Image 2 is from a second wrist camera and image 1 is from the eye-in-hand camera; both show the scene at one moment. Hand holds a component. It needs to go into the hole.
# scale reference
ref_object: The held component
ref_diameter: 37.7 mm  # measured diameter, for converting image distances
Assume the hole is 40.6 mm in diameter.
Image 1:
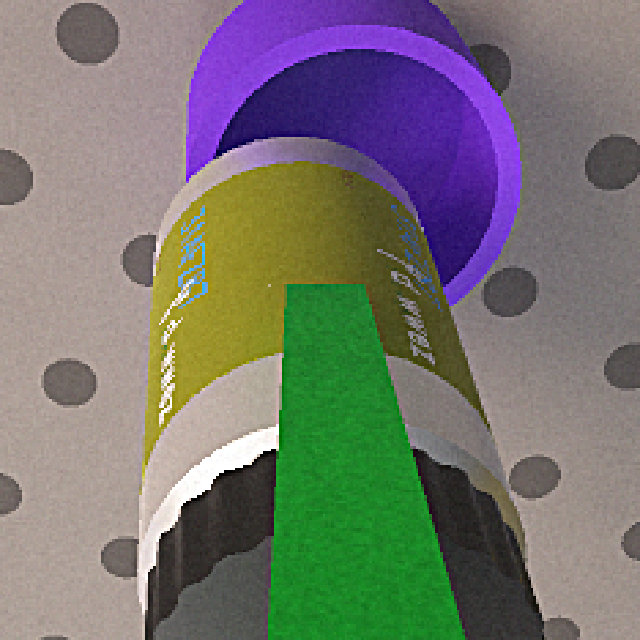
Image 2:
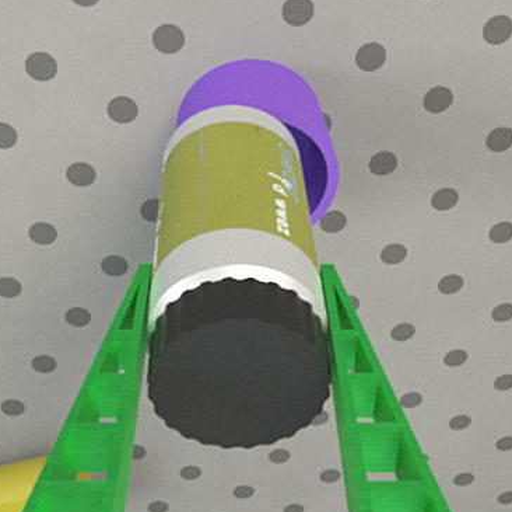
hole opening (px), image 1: (353, 192)
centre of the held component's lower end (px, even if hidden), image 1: (289, 257)
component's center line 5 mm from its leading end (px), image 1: (291, 274)
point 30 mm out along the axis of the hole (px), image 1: (379, 284)
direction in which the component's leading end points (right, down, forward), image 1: [-0.05, -0.52, 0.85]
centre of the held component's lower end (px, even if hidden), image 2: (231, 162)
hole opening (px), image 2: (258, 181)
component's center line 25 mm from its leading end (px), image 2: (233, 214)
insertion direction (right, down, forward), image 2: [-0.07, -0.55, 0.83]
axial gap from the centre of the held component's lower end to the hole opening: 4 mm
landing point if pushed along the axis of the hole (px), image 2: (230, 155)
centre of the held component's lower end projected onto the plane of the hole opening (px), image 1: (287, 246)

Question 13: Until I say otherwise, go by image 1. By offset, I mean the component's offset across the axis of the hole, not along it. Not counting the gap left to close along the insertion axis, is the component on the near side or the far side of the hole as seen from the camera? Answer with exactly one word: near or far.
far

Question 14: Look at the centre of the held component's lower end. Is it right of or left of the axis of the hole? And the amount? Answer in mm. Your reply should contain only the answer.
11 mm left
